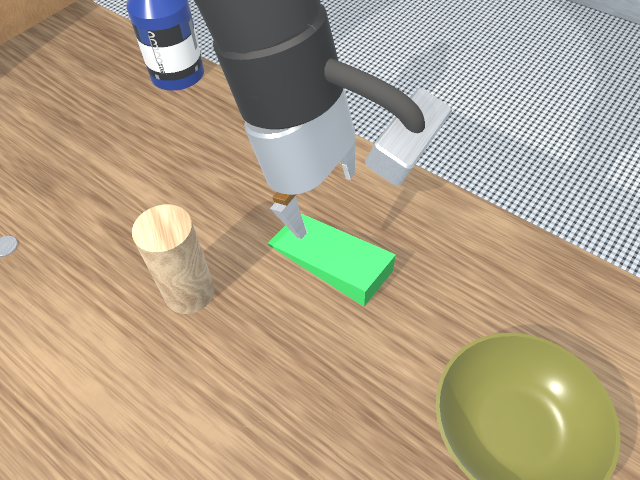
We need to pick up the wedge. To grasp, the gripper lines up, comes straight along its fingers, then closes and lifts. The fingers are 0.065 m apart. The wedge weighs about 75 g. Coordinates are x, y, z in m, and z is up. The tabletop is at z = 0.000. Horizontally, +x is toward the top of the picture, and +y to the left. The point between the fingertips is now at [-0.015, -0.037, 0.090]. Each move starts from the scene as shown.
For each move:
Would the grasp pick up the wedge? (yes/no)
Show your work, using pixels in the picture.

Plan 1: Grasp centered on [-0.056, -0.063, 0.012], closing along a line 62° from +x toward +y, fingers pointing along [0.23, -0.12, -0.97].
Open fingertips: [325, 281] and [391, 310]
Their height above the table: 0.012 m
Way in: clear.
The fingers overlap it by 0.011 m from their tips.
They meet a corner or a slope.
That's too steep for friction to hold.
Answer: no

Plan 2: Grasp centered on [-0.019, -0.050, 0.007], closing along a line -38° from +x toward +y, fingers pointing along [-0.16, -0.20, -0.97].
Open fingertips: [321, 288] and [362, 241]
Their height above the table: 0.007 m
Way in: clear.
The fingers overlap it by 0.012 m from their tips.
Width at the pads: 0.047 m
Once gripped, the pads press on it head-on.
Weight: about 75 g
Center of mass: [342, 260]
The pads can hold that.
Answer: yes

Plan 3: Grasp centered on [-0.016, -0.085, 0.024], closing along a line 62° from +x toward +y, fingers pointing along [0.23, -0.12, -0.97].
Open fingertips: [348, 237] and [413, 264]
Their height above the table: 0.024 m
Way in: clear.
The fingers overlap it by 0.004 m from their tips.
They meet a corner or a slope.
That's too steep for friction to hold.
Answer: no

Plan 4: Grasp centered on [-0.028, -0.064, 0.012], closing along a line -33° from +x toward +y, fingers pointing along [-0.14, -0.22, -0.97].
Open fingertips: [339, 295] and [375, 244]
Their height above the table: 0.012 m
Way in: clear.
The fingers overlap it by 0.011 m from their tips.
Width at the pads: 0.047 m
Once gripped, the pads press on it about 5° from head-on.
Weight: about 75 g
Center of mass: [342, 260]
The pads can hold that.
Answer: yes

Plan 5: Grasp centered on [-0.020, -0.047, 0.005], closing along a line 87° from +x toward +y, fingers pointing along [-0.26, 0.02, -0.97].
Open fingertips: [304, 265] and [373, 267]
Their height above the table: 0.005 m
Way in: a finger hits the wedge at [381, 250].
Answer: no

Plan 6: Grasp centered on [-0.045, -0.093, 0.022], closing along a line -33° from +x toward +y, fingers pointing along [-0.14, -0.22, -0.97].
Open fingertips: [373, 306] and [409, 252]
Their height above the table: 0.022 m
Way in: clear.
Between the pads: nothing. They close 0.005 m to the side of it.
Answer: no
